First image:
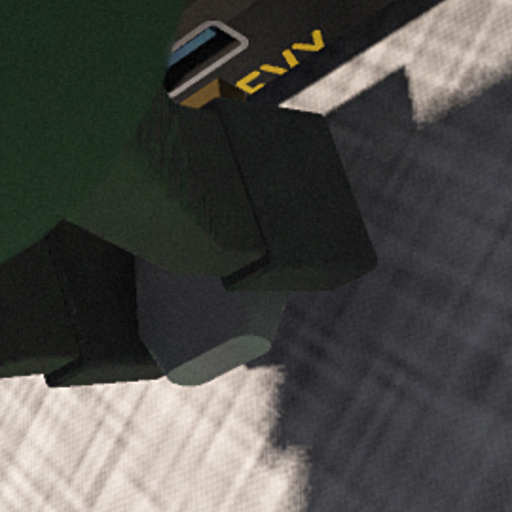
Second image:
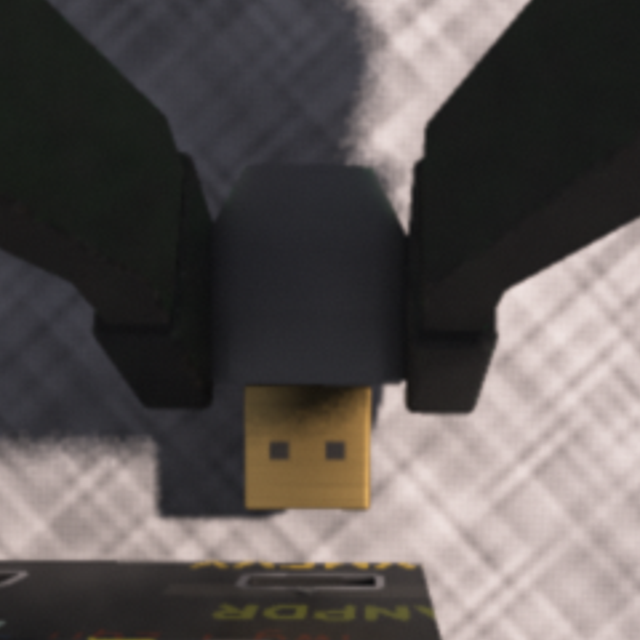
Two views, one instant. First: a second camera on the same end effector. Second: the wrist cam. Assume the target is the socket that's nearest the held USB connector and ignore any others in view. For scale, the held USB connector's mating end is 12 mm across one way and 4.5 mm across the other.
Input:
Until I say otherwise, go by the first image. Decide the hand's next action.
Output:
It's lined up and straight, so slide it straight in.
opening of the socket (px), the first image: [189, 60]
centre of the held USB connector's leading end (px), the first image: [194, 109]
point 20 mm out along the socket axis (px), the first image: [201, 202]
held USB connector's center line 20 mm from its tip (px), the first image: [208, 258]
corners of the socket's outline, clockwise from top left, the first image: [136, 77], [212, 23], [243, 42], [167, 94]
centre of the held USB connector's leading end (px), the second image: [309, 507]
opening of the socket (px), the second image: [311, 581]
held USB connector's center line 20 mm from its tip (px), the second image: [309, 301]
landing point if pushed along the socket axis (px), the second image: [308, 581]
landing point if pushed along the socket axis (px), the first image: [189, 58]
